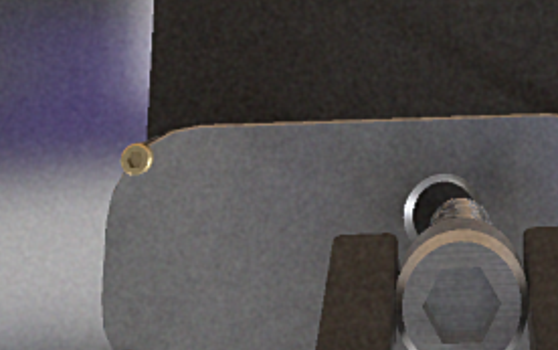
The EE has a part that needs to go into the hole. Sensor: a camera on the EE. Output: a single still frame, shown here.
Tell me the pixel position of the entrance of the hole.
(444, 216)
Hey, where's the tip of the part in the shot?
(460, 231)
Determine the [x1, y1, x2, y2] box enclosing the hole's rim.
[412, 182, 475, 250]
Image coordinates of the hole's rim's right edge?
(476, 216)
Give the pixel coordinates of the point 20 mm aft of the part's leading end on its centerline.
(461, 264)
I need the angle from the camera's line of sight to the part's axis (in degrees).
14
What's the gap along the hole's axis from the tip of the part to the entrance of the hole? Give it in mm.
Hard to tell from nearly end-on: probably 0 to 10 mm. A side view would settle it.
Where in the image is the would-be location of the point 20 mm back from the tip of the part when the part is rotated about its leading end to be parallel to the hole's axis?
(461, 264)
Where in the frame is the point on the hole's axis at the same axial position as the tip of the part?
(443, 225)
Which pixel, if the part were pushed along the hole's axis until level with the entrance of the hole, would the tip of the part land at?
(460, 222)
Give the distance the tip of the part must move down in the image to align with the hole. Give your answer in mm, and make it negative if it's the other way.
-1
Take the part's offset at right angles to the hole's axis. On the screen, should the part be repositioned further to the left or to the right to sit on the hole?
It should be repositioned further to the left.
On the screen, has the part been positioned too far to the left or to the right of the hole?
It has been positioned too far to the right.
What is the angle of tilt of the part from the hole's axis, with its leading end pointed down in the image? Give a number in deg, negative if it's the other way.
0
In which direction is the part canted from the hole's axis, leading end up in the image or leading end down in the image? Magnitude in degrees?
0°
